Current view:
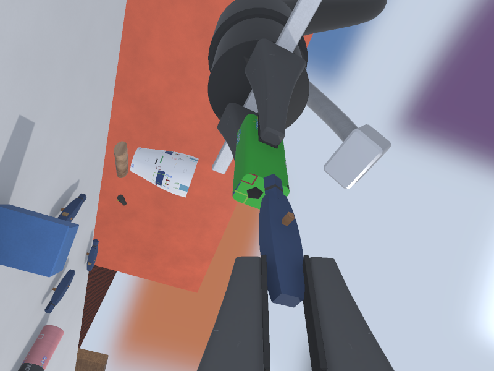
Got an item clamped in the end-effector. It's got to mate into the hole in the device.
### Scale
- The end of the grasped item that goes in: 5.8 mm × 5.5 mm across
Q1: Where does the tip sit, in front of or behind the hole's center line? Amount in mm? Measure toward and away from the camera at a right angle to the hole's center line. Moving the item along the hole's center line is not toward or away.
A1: 14.7 mm in front
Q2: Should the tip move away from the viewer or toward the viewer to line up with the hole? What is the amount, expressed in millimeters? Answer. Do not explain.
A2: 14.7 mm away
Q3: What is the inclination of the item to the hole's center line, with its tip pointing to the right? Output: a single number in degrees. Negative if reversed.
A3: -2.8
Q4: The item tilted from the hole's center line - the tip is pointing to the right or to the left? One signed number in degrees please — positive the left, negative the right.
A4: 2.8
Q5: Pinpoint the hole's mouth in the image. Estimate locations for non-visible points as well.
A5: (254, 193)
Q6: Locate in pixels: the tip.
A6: (271, 180)
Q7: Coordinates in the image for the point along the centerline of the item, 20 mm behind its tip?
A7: (278, 228)
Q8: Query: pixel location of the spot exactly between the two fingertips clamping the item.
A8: (283, 265)
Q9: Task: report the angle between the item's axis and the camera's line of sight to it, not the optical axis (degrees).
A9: 41.6
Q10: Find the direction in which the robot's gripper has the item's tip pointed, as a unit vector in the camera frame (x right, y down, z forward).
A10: [-0.03, -0.67, 0.74]
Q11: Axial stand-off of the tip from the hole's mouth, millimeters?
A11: 10.5 mm
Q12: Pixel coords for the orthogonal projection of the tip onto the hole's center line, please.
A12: (254, 213)
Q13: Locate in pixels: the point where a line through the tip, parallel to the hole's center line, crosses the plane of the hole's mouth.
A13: (270, 161)
